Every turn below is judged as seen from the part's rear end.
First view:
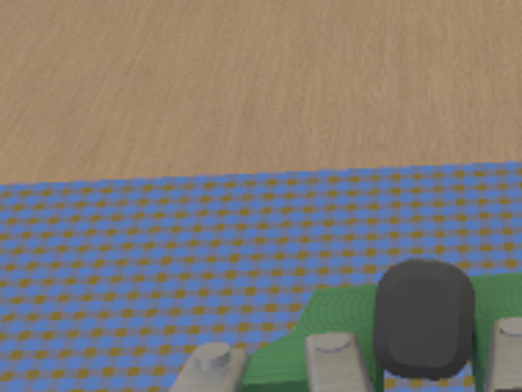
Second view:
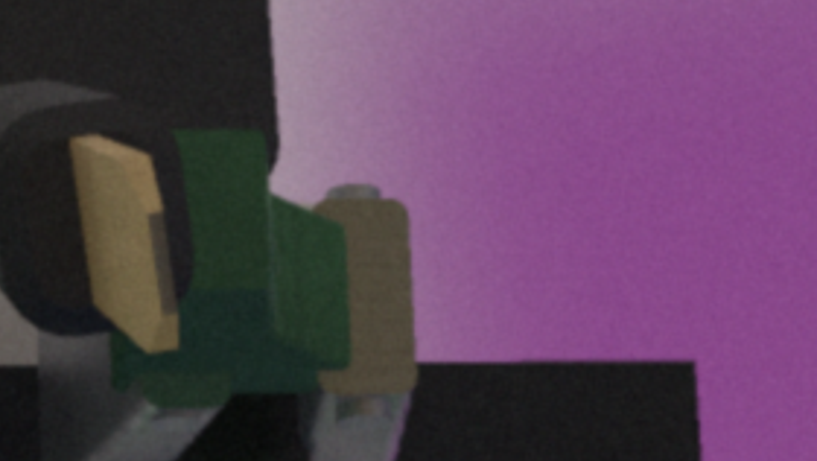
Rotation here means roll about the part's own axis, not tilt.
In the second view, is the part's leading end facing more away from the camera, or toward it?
Toward
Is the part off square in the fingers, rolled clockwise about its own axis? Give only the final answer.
Yes
